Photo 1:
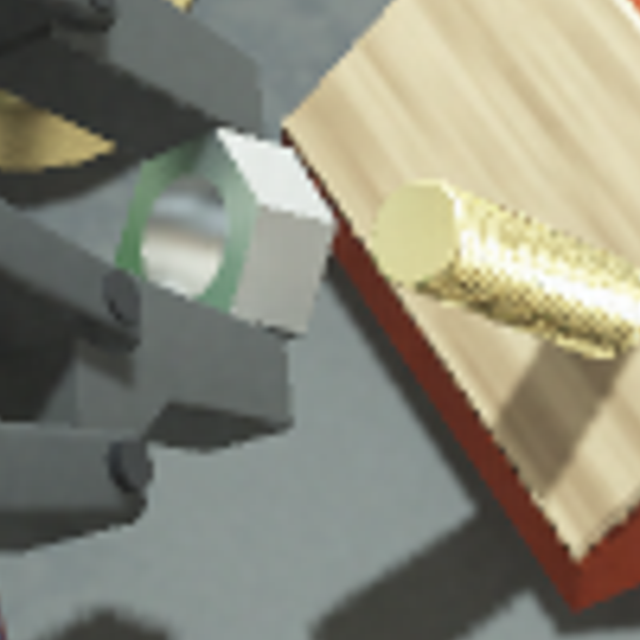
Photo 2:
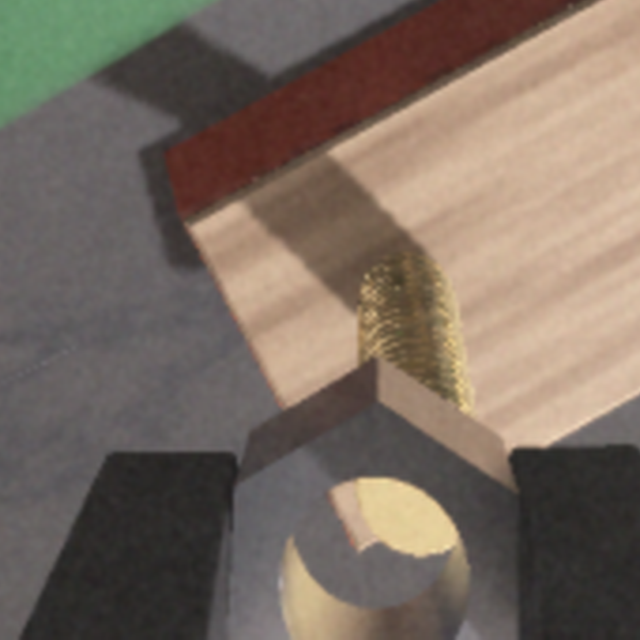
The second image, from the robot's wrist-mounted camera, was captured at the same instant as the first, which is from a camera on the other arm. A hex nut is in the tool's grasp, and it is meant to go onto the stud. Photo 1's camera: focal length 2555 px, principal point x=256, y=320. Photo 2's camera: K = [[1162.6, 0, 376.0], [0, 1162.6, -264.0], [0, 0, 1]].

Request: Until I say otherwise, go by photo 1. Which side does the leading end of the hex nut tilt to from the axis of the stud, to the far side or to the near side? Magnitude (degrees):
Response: near side, 8°

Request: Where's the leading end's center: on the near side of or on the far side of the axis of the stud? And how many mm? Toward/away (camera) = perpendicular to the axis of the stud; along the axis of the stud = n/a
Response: far side, 4 mm

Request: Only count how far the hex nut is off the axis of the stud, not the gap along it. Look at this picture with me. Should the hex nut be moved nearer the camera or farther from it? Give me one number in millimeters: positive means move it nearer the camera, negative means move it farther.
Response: +4 mm

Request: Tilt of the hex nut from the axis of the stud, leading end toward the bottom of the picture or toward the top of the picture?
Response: up

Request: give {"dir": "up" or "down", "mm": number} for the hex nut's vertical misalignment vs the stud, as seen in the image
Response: {"dir": "down", "mm": 8}
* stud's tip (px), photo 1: x=414, y=231
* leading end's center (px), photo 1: x=262, y=256
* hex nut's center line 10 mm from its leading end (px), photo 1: x=185, y=239
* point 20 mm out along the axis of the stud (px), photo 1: x=295, y=184
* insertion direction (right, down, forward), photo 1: [0.62, 0.20, 0.75]
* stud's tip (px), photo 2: x=421, y=490
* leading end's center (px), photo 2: x=374, y=513
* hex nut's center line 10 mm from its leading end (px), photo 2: x=374, y=581
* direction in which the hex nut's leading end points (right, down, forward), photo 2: [0.00, 0.20, 0.98]
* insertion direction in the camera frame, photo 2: [-0.01, 0.04, 1.00]
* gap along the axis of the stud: 16 mm
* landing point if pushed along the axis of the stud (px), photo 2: x=373, y=400
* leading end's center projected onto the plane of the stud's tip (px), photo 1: x=358, y=291

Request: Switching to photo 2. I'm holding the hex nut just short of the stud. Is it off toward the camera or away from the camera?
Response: It's off toward the camera.

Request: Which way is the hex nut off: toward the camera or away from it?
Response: Toward the camera, 8 mm.

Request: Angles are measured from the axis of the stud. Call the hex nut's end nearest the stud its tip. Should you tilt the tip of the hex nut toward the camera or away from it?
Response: toward
